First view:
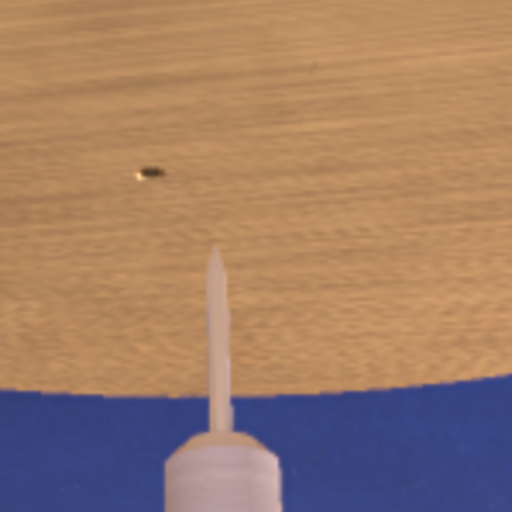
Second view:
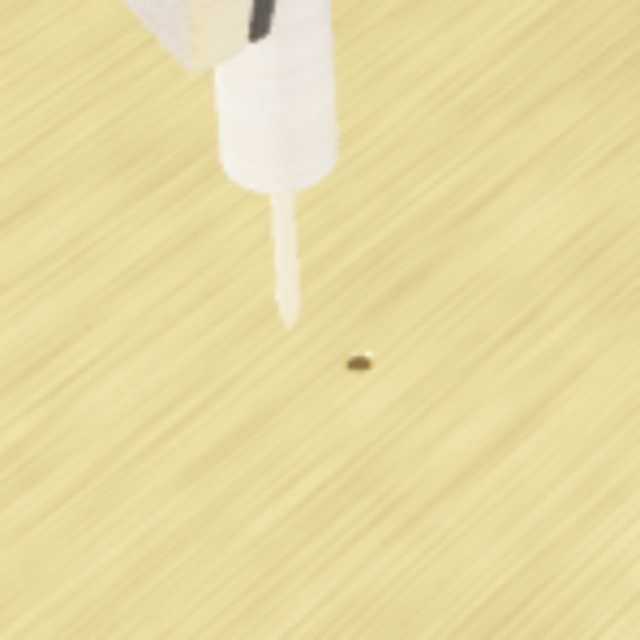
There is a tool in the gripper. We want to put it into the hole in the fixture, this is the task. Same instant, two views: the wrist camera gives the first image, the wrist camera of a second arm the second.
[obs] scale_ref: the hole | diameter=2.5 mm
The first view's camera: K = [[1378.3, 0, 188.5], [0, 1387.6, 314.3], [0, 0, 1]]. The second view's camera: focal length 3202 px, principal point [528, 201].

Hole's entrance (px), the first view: [151, 174]
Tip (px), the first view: [215, 246]
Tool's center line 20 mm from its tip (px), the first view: [221, 452]
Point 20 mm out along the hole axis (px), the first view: [151, 382]
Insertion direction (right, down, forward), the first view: [-0.01, -0.95, 0.31]
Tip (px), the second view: [290, 328]
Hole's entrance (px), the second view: [359, 362]
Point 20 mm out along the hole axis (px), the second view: [338, 189]
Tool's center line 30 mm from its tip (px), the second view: [274, 75]
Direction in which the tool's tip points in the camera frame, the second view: [-0.01, 0.73, 0.68]
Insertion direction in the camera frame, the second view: [0.06, 0.79, 0.61]
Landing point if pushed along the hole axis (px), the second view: [298, 383]
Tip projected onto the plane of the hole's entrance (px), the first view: [213, 180]
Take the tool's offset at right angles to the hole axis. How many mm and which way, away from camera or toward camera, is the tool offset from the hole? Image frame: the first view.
1.6 mm away from the camera.
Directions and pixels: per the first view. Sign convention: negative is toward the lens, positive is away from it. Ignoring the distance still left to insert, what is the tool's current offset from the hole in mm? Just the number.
1.6
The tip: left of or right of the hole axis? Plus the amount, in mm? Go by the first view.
Right, 5.9 mm
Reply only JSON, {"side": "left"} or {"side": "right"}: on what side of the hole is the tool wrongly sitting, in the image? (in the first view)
{"side": "right"}
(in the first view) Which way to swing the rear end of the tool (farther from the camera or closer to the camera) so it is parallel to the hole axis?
Farther
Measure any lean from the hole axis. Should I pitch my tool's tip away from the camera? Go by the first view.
No.
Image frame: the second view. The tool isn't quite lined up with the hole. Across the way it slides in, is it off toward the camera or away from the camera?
toward
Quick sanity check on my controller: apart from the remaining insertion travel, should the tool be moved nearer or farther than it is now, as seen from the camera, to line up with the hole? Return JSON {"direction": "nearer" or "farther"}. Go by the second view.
{"direction": "farther"}
